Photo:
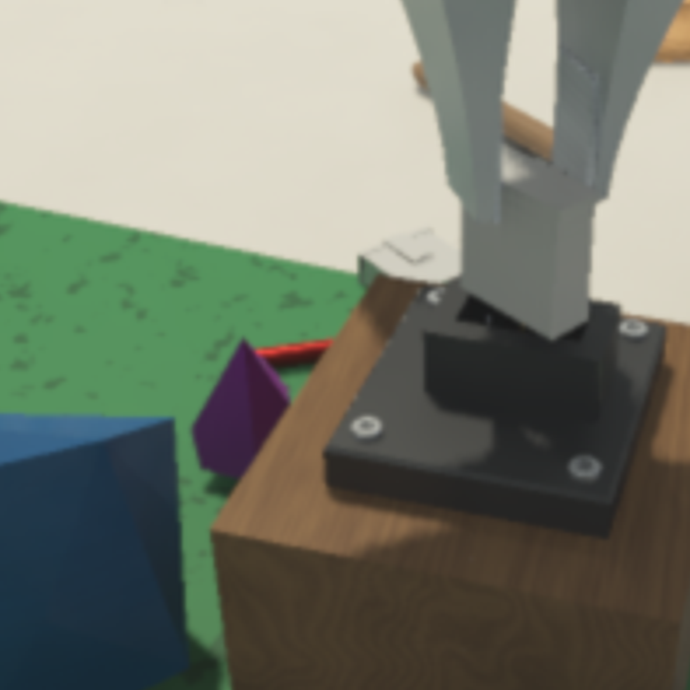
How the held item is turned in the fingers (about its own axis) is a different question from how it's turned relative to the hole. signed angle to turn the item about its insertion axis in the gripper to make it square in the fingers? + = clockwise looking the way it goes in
+22°
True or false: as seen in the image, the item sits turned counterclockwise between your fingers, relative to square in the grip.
True
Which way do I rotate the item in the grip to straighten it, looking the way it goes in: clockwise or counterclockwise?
clockwise
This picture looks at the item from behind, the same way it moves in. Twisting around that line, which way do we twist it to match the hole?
Counterclockwise.
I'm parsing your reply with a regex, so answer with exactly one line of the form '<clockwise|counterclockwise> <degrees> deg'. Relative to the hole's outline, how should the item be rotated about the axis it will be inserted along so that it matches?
counterclockwise 30 deg
